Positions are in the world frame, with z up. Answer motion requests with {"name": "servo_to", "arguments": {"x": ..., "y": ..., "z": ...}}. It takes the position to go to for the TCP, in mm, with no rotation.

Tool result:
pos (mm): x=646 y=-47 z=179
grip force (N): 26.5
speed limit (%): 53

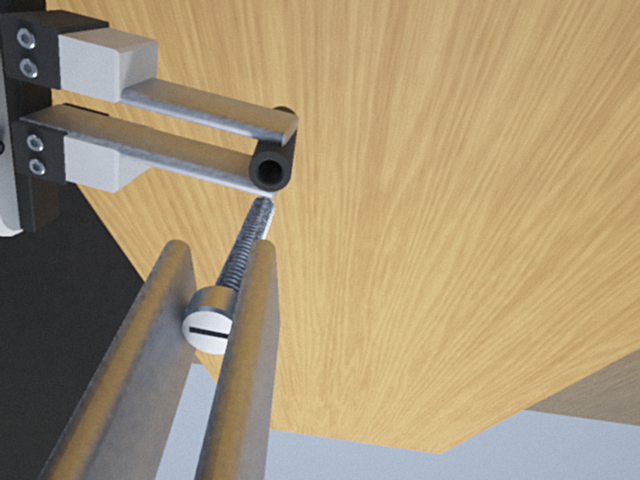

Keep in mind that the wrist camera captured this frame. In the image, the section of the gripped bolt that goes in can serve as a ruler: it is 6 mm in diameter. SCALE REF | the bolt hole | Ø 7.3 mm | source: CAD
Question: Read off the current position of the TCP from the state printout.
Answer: x=646 y=-47 z=179
